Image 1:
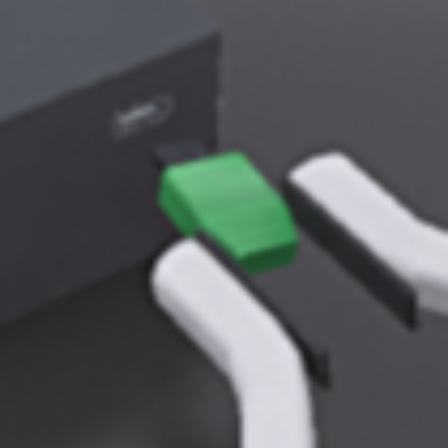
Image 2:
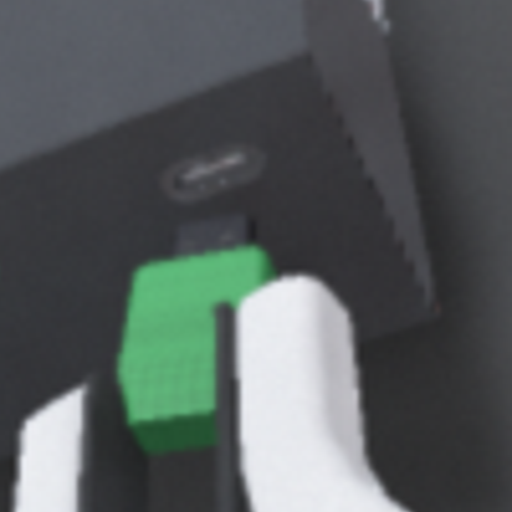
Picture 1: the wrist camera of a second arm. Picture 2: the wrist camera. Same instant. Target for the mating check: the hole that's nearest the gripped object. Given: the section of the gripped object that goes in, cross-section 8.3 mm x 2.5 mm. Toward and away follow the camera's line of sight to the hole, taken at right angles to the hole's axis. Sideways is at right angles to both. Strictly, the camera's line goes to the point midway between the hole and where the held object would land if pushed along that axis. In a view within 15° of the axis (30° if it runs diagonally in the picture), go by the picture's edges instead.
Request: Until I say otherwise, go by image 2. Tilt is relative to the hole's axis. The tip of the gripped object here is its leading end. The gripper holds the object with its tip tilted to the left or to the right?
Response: The tip is tilted to the right.
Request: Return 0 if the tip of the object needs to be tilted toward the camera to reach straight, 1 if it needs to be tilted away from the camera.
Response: 1
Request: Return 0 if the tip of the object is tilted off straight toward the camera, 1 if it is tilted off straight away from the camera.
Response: 0
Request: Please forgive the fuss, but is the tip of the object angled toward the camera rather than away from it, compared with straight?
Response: Yes
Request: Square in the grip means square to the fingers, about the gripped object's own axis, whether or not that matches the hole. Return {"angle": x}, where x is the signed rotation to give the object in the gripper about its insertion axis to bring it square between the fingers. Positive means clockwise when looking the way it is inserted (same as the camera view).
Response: {"angle": -19}
